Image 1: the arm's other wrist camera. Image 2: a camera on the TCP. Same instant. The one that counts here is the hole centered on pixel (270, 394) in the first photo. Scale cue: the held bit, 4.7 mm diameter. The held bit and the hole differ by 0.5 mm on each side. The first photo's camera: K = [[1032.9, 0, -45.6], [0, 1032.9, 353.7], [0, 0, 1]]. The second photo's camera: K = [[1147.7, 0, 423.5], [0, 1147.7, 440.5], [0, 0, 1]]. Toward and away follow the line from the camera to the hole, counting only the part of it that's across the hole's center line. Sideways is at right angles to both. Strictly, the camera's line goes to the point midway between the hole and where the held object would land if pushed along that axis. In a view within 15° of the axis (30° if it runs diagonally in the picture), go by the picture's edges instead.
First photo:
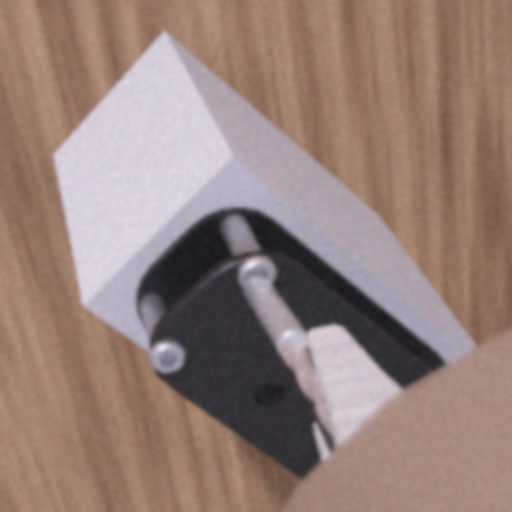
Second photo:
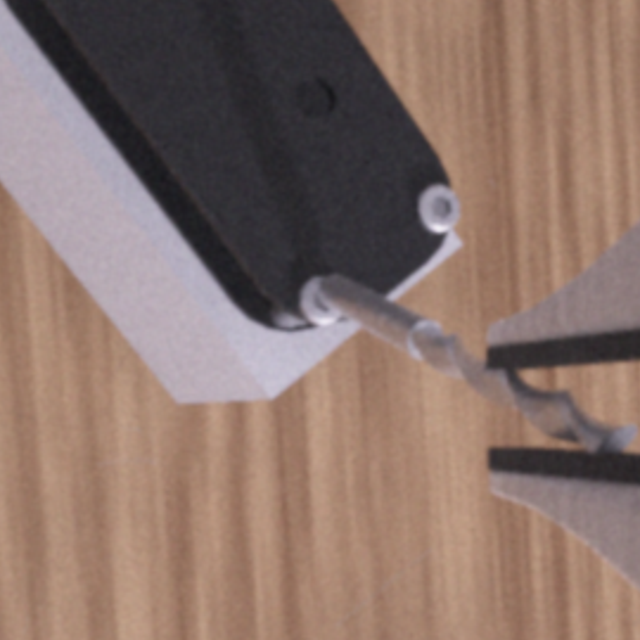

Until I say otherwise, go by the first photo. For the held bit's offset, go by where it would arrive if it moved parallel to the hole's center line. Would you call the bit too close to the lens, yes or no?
Yes

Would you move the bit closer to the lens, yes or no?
No

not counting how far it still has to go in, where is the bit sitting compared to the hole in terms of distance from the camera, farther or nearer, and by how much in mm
nearer, 26.8 mm

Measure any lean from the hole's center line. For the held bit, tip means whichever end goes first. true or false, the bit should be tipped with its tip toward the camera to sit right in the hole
true

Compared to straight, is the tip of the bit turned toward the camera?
No

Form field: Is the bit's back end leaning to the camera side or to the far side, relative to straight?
The back end leans 16° to the camera side.
